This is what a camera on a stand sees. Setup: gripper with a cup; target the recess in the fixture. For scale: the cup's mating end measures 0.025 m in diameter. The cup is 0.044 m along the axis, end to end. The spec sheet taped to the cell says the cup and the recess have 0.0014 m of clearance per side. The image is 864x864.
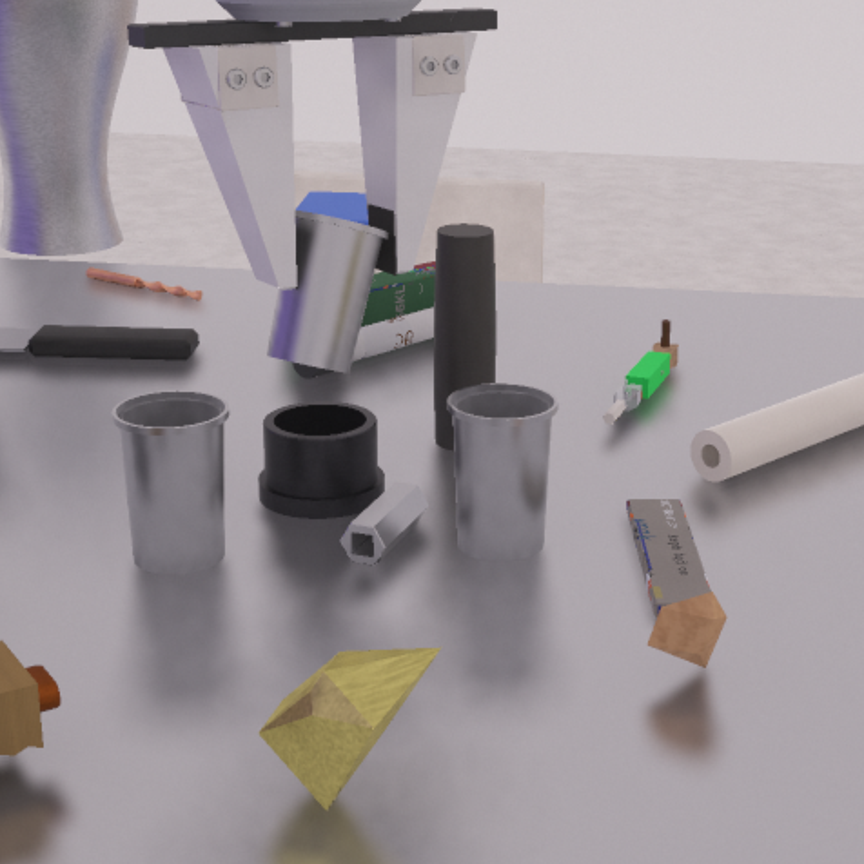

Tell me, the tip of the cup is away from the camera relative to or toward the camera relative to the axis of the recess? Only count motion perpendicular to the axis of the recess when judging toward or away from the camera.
away
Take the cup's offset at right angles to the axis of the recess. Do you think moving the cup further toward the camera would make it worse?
No
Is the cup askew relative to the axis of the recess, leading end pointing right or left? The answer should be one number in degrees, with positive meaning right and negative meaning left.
-13
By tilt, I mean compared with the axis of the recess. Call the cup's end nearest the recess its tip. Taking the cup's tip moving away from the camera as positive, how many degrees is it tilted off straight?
-17°
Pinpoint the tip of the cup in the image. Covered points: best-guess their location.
[307, 364]
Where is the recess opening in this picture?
[320, 419]
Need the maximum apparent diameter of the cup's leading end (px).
84 px
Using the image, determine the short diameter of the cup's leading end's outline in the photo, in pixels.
2 px
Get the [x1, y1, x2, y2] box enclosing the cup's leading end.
[266, 355, 348, 373]
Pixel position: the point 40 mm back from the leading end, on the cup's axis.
[335, 233]
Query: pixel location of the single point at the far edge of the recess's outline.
[319, 404]
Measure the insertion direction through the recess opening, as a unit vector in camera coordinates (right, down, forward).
[-0.03, 0.94, 0.35]
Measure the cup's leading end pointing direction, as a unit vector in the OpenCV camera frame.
[-0.21, 0.98, 0.02]
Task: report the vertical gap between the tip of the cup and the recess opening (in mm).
16 mm
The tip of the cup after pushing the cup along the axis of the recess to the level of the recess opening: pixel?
[309, 415]
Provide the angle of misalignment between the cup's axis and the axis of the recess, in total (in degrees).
22°
